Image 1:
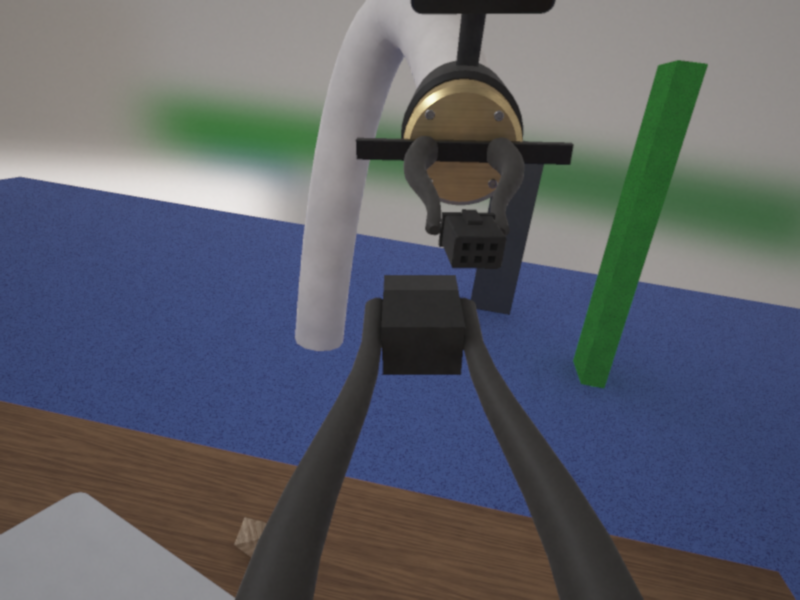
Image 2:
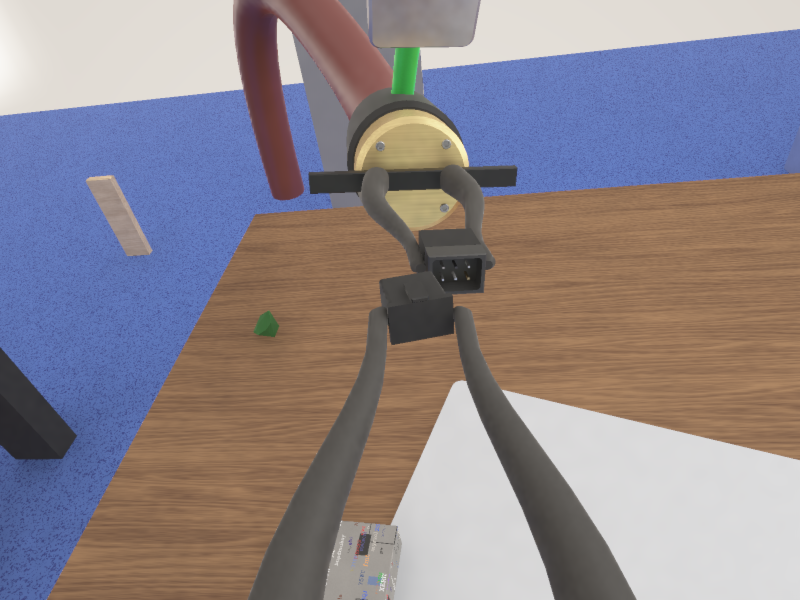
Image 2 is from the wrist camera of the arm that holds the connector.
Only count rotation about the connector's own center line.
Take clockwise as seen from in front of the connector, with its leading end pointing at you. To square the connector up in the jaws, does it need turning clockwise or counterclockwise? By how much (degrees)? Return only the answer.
4° counterclockwise
